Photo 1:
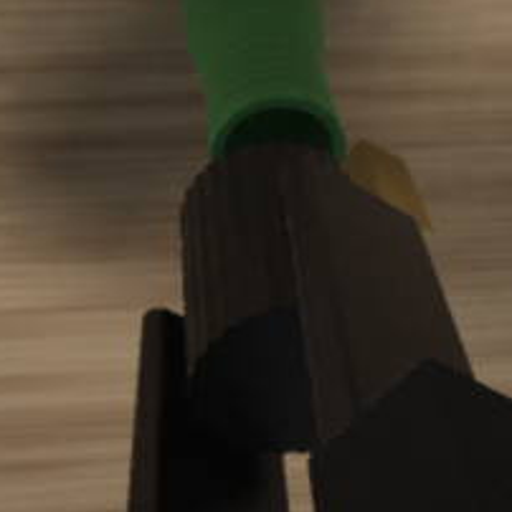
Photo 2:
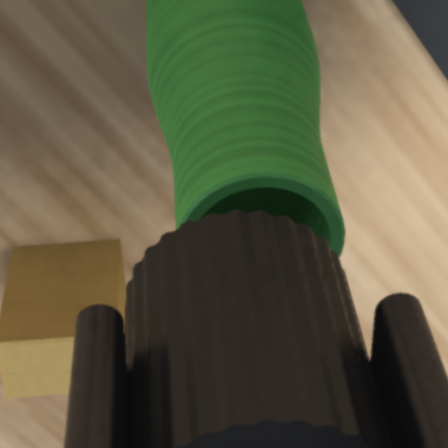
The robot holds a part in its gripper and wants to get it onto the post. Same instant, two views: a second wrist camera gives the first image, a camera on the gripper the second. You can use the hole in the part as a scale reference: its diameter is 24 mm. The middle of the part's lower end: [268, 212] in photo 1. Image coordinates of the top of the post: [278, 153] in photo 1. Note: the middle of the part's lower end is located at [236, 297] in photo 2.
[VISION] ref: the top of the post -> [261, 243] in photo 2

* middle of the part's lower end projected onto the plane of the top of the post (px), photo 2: [230, 243]
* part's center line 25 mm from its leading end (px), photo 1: [294, 348]
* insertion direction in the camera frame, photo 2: [-0.04, -0.46, 0.89]
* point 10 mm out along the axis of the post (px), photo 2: [269, 295]
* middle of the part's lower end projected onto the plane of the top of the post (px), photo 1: [262, 170]
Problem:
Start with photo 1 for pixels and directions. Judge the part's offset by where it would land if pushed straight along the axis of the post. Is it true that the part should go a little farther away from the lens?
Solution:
No
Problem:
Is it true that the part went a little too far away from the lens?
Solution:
Yes
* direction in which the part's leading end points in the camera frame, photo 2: [-0.05, -0.48, 0.88]
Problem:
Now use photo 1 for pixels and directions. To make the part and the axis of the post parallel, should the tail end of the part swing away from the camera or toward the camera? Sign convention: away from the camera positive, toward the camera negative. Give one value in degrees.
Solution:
0
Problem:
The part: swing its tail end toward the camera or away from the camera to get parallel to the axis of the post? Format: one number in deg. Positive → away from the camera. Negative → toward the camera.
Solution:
0
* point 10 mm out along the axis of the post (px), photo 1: [286, 194]
